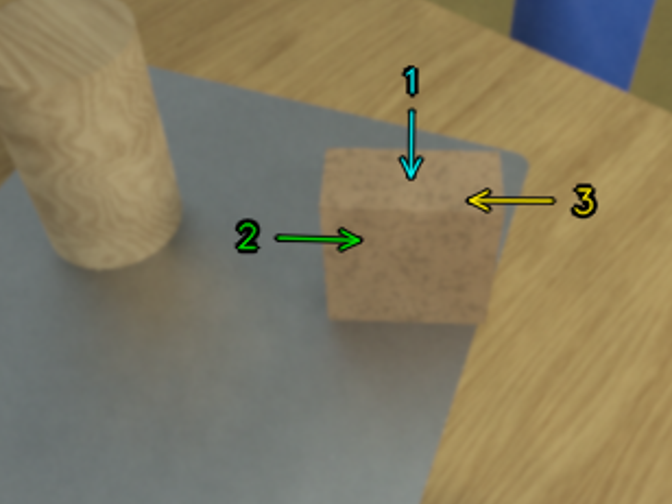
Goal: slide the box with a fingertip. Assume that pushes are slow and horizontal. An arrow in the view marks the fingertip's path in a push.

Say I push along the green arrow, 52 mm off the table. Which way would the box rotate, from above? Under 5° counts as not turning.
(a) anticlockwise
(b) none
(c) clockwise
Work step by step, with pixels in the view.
The push goes from (278, 238) to (358, 240).
In the view, it goes mostly right.
The center of mass is at (409, 239). Projected to the push's height, it's at (410, 212).
The push's line passes below the center of mass.
Pushing right, below the center of mass, turns it counterclockwise.
Answer: a
